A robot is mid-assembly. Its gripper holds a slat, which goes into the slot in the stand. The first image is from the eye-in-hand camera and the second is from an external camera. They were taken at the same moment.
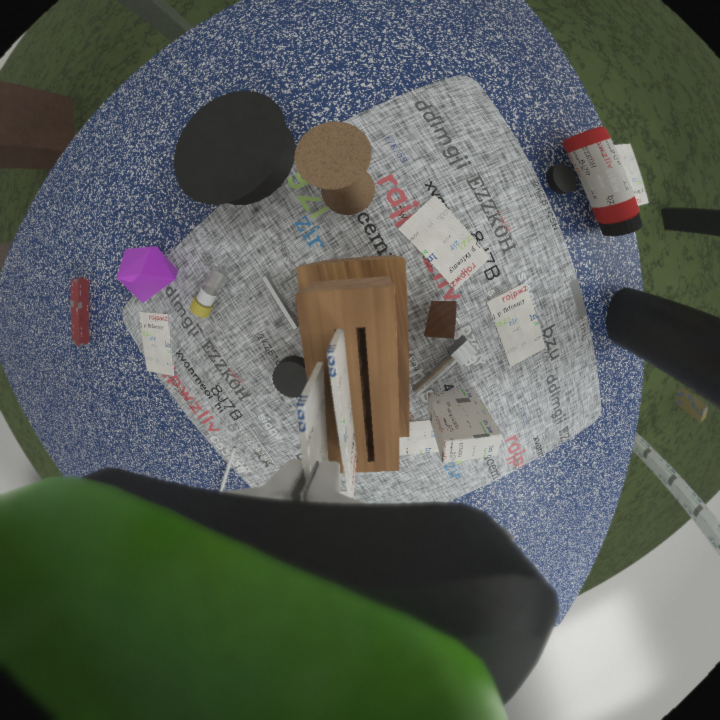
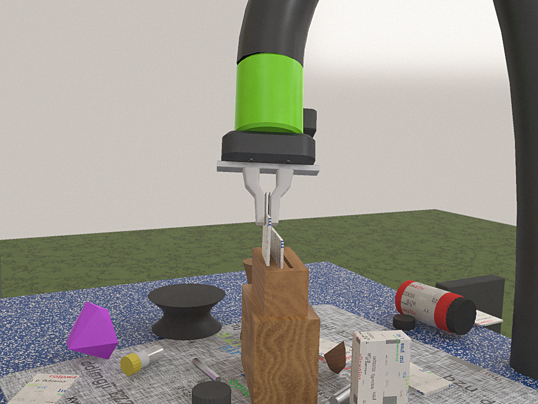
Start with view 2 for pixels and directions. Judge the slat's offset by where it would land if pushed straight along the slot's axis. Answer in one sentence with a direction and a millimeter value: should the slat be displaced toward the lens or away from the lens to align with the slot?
It should be displaced 16.1 mm away from the lens.
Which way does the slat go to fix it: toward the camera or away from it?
Away from the camera, 16.1 mm.
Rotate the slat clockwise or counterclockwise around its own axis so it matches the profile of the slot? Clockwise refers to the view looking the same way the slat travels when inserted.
Counterclockwise
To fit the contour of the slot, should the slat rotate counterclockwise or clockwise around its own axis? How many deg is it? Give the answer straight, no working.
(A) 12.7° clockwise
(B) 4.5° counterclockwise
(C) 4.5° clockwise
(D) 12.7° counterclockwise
B
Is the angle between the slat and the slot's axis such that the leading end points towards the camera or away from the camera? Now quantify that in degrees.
4.7° towards
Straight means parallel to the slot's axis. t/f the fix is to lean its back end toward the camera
true
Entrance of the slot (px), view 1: (366, 403)
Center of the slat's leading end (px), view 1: (324, 431)
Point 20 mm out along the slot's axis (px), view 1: (365, 429)
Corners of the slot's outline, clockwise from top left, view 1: (356, 327), (365, 327), (374, 461), (367, 461)
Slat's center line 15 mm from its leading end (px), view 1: (319, 449)
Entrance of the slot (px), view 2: (284, 258)
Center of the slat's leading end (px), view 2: (265, 259)
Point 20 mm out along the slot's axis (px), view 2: (285, 238)
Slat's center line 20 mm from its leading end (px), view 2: (266, 238)
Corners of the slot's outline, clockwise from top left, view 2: (277, 250), (280, 250), (293, 268), (289, 268)
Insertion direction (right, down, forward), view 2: [-0.02, 0.99, 0.15]
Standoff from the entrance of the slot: 0.0029 m
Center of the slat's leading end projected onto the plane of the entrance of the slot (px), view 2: (265, 262)
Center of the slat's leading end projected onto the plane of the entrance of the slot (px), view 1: (324, 428)
